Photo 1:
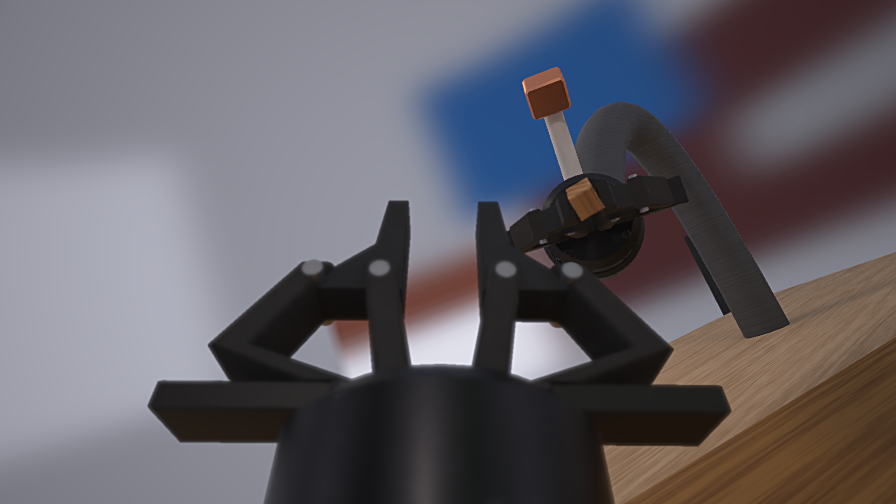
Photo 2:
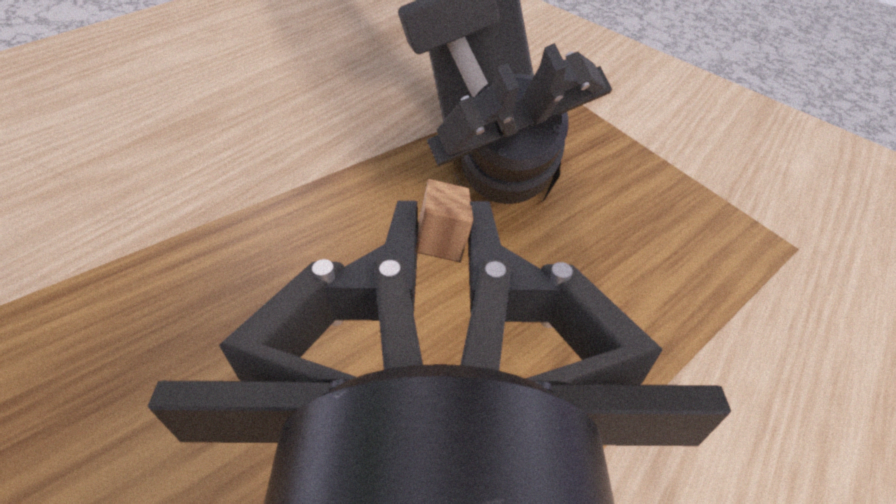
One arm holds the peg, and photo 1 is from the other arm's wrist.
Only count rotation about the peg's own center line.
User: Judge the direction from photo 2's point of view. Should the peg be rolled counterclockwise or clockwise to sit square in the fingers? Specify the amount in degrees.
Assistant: Counterclockwise, 13°
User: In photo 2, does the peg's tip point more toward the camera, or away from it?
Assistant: Away
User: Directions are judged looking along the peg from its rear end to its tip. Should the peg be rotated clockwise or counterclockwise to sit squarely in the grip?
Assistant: Counterclockwise
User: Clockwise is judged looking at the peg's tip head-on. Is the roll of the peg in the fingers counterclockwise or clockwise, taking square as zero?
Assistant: Counterclockwise
